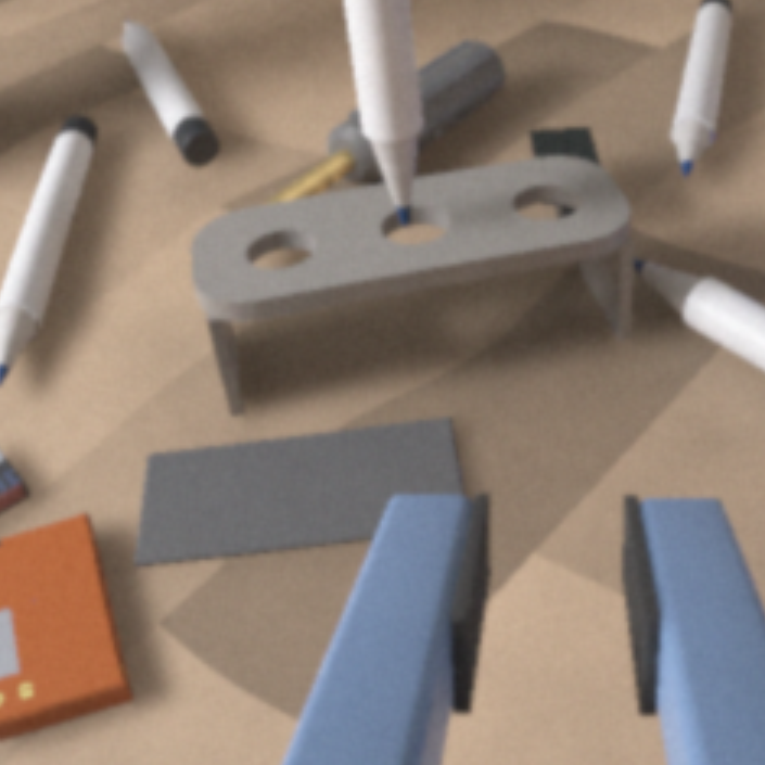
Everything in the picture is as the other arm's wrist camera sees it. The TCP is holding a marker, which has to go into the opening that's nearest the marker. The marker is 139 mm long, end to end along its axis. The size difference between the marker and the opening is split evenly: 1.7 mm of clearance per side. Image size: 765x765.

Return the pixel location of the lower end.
(406, 225)
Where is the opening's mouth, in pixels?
(415, 224)
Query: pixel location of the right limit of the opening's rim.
(450, 220)
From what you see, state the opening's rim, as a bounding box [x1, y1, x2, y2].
[380, 206, 450, 244]
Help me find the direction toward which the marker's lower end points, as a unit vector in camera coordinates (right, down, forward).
[0.03, 0.78, 0.62]
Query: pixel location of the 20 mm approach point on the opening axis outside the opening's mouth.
(407, 148)
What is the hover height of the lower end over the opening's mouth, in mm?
1 mm
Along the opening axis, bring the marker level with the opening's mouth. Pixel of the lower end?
(406, 228)
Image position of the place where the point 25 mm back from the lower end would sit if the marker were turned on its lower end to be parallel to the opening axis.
(396, 128)
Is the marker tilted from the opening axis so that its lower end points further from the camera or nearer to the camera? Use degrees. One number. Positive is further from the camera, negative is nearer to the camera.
1
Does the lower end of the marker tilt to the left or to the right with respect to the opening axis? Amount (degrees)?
right, 1°
